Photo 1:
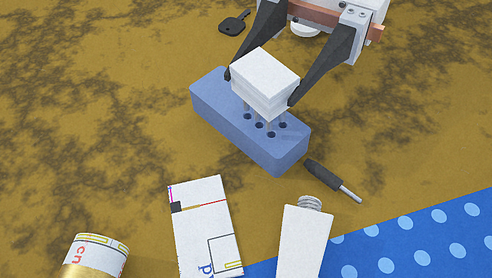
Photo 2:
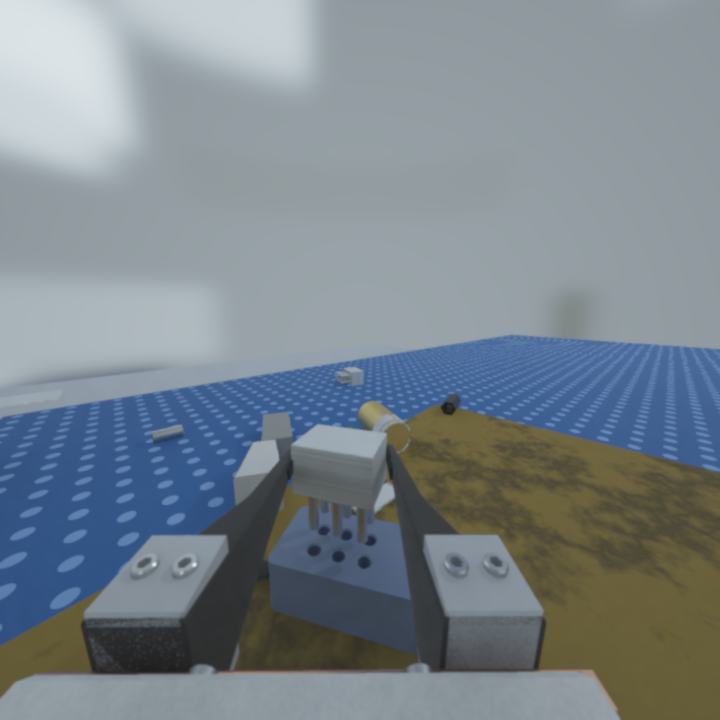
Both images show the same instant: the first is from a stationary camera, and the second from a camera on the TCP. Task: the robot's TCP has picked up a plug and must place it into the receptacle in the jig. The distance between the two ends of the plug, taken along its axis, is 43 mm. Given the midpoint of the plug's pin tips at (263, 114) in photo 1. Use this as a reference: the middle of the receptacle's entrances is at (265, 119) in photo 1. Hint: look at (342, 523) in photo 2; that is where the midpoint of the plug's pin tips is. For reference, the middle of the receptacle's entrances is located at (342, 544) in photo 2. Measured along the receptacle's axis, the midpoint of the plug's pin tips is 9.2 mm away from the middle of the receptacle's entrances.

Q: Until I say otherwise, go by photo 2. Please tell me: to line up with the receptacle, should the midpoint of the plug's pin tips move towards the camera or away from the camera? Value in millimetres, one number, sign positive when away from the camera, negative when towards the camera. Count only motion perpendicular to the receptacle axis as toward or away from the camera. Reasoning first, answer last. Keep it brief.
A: Photo 2: tip at (342, 523), receptacle at (342, 544)
Photo 1: tip at (263, 114), receptacle at (265, 119)
Let g be the gap along the axis, d the offset away from photo 2's camera, and s the offset to the right in photo 2
s ≈ 0.0 mm
In photo 2 it looks 8.3 mm out along the axis: 0.71 g + 0.7 d = 8.3
In photo 1 it looks 4.1 mm out along the axis: 0.63 g - 0.71 d + 0.32 s = 4.1
Solving: g = 9.3 mm, d = 2.5 mm
Answer: -2.5

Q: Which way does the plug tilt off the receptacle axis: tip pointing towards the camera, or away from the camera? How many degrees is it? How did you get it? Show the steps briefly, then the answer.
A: If it were straight, the plug would be seen about 48° from end-on
It's seen about 51° from end-on
Its top leans 51 - 48 = 3° away from the camera, so its tip points towards the camera
Answer: towards, 3°

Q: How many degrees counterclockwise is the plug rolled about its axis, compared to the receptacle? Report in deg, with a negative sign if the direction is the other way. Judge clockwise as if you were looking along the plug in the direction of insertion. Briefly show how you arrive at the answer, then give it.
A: Across its tip, its midline runs from (316, 517) to (369, 530)
Matched to the receptacle, that would run from (316, 518) to (370, 528)
So it's rolled about 4° clockwise
Answer: -4

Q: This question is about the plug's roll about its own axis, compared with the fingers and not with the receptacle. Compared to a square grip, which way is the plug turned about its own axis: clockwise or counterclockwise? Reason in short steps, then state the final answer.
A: Across its tip, its midline runs from (316, 517) to (369, 530)
Square in the fingers, that would run from (313, 524) to (370, 523)
So it's rolled about 19° clockwise
Answer: clockwise
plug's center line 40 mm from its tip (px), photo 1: (264, 74)
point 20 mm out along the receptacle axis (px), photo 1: (265, 101)
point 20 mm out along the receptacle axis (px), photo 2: (342, 507)
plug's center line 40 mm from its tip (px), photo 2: (341, 445)
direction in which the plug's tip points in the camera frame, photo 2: [0.00, 0.99, 0.15]
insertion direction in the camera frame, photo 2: [0.00, 0.98, 0.19]
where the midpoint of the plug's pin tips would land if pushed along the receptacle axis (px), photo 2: (342, 540)
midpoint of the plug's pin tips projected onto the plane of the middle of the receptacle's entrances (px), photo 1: (263, 122)

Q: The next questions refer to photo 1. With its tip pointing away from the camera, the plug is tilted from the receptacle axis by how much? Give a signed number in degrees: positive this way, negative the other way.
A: +2

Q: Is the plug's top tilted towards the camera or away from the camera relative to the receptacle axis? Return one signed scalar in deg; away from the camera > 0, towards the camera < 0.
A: -2
